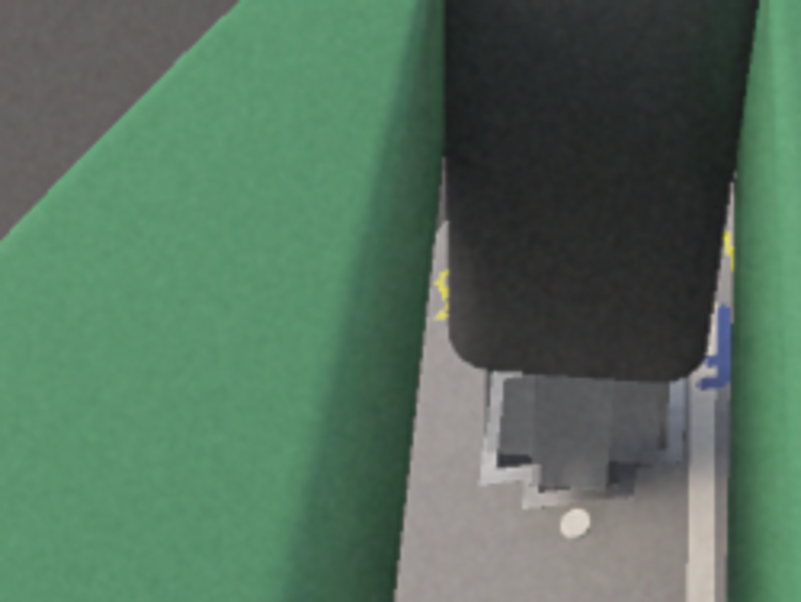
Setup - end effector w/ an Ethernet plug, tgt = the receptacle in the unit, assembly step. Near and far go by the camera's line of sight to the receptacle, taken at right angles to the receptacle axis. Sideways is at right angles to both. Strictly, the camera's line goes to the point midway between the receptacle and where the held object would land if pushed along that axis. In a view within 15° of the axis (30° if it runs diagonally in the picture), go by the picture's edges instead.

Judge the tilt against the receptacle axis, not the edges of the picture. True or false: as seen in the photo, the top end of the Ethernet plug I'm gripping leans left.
False
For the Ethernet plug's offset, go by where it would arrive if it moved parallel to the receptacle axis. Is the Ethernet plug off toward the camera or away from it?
toward
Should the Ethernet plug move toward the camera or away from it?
away
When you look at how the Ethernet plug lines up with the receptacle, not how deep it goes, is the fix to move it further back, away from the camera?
Yes
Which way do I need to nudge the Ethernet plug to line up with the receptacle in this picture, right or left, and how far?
Right, 1 mm
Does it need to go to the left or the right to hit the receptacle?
right
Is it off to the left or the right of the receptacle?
left
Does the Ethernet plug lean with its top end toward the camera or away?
toward
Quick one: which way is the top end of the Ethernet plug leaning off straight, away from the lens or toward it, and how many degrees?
Toward the lens, 12.2°
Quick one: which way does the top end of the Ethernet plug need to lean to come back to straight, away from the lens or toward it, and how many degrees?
Away from the lens, 12.2°
